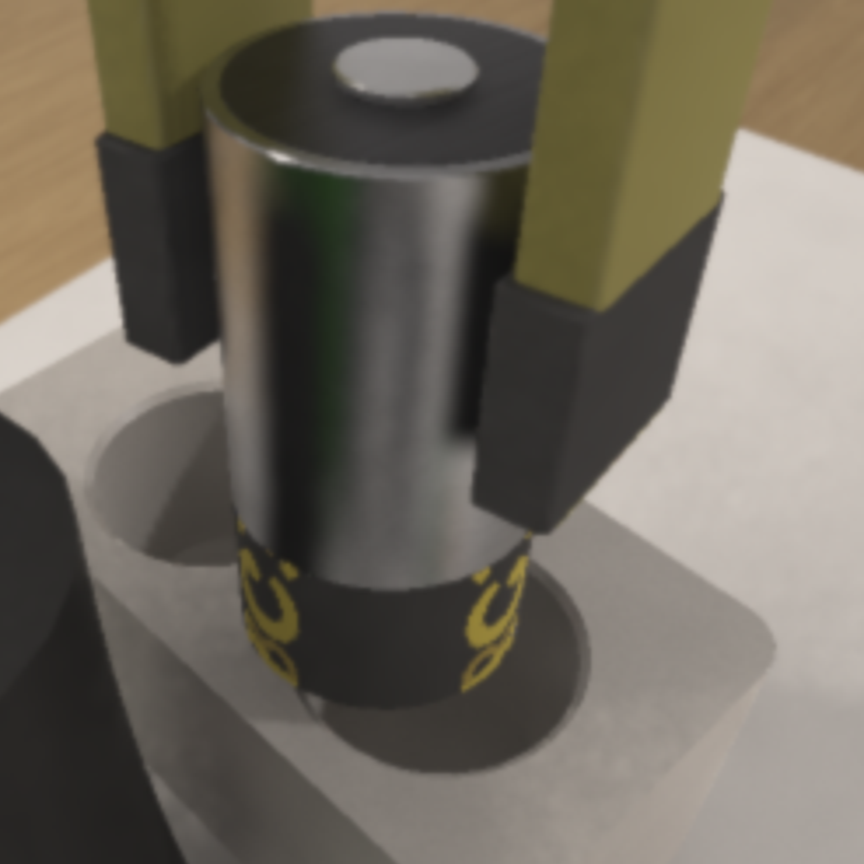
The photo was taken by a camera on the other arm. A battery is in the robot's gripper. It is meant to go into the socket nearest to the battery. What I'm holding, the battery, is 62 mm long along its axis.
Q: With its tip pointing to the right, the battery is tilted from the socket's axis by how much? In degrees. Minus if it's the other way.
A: -1
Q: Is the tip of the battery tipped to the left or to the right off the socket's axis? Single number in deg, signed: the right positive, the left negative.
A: -1
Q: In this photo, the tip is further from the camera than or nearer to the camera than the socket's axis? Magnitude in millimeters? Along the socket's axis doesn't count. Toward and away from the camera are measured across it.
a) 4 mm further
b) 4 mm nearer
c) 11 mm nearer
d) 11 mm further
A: a
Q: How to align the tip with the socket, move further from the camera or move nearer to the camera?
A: Nearer
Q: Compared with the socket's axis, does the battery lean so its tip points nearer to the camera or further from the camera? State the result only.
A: Nearer
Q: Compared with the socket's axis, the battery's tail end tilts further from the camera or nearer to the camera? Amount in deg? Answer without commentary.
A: 5° further
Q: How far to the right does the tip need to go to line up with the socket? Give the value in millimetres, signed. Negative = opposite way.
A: +7
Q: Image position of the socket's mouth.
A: (438, 643)
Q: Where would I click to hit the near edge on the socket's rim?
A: (434, 768)
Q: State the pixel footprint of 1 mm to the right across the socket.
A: 8.5
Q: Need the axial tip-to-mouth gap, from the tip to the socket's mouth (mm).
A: 2
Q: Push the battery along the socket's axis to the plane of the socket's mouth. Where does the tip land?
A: (379, 610)
